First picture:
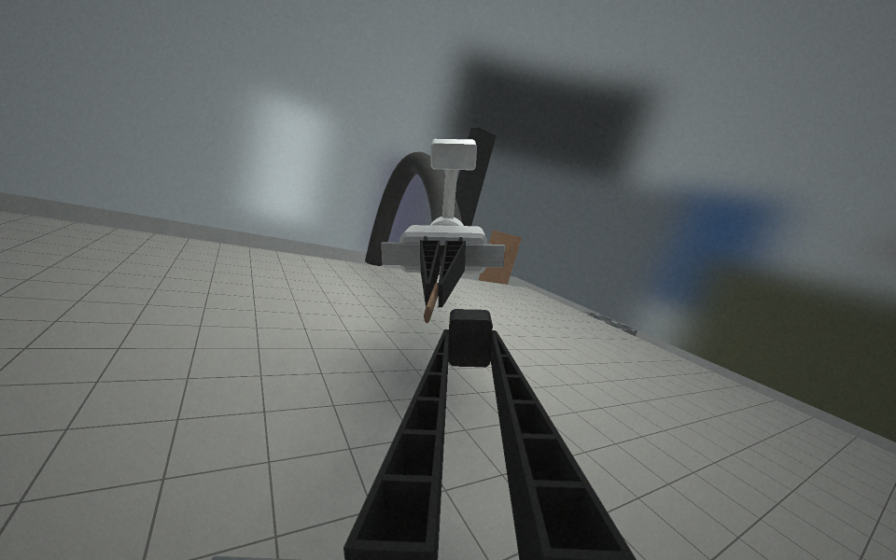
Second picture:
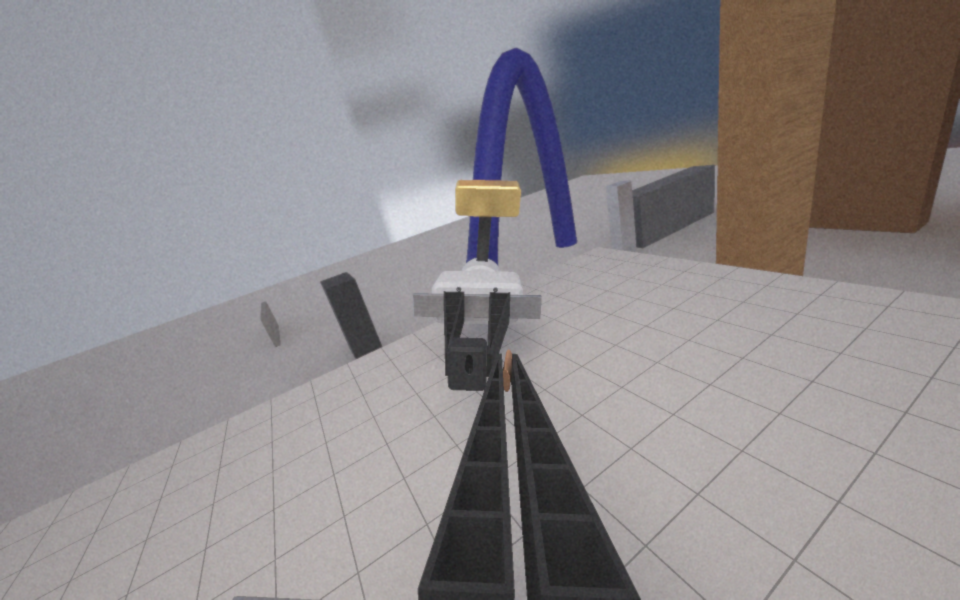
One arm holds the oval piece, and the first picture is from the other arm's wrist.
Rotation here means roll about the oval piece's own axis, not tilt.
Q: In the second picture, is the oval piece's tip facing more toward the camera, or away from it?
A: away
